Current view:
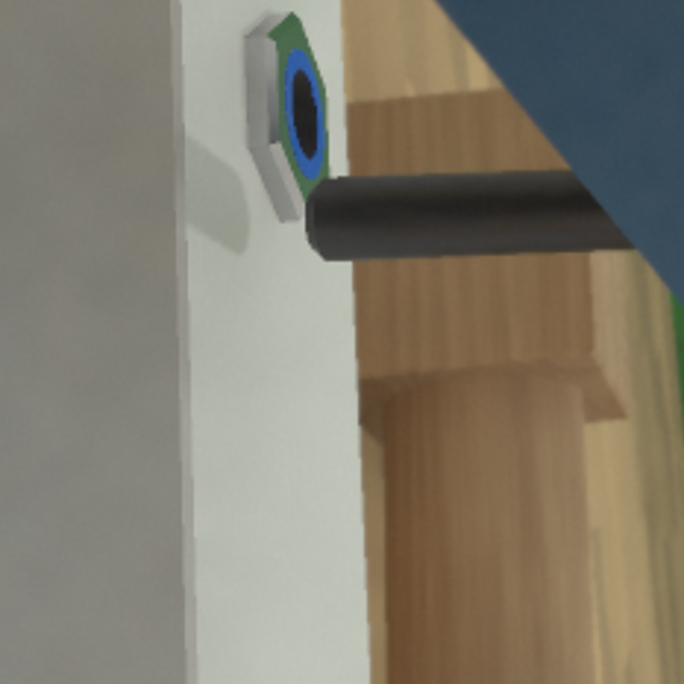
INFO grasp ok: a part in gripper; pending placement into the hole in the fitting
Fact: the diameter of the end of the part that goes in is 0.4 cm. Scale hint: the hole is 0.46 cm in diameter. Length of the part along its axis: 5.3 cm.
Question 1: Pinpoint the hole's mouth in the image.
(304, 114)
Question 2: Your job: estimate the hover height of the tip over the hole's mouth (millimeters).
1.5 mm
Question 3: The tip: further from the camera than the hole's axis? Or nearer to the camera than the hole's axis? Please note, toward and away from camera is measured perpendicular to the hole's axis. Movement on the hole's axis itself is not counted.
nearer
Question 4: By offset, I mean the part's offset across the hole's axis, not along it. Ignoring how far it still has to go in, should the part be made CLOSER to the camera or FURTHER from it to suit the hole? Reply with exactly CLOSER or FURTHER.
FURTHER
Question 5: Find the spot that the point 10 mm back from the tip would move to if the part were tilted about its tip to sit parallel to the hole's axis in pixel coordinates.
(527, 197)
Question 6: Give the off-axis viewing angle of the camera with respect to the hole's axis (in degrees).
75°
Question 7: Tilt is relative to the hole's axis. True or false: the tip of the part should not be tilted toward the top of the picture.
True
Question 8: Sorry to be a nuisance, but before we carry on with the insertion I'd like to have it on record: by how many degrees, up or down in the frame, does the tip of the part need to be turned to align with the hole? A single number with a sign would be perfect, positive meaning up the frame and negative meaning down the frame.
-4°
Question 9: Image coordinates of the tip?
(313, 220)
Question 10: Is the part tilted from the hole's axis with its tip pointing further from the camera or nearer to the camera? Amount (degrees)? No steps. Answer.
further, 1°
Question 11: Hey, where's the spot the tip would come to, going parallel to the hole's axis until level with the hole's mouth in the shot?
(281, 223)
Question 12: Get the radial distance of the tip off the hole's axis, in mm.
8.0 mm
